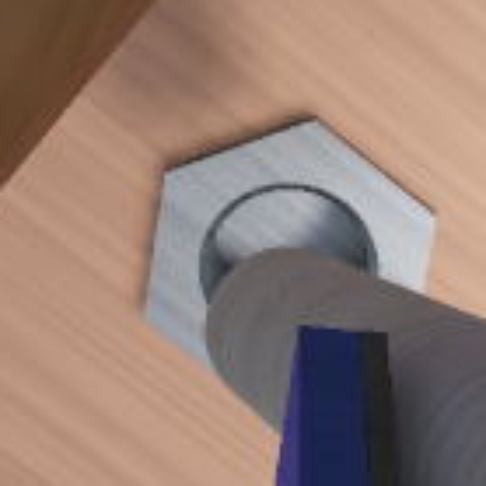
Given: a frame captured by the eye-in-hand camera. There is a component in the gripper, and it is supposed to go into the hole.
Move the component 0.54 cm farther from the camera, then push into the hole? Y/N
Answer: No. Swing the component's back end 10° left and 15° farther from the camera, pivoting on its tip. Then make that move, and push it straight in.
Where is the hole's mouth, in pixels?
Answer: [288, 269]
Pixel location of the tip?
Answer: [286, 329]
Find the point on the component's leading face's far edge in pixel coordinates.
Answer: [285, 411]
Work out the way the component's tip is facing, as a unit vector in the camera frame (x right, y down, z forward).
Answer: [-0.17, -0.07, 0.98]
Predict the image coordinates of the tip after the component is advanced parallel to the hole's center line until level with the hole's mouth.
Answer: [294, 214]
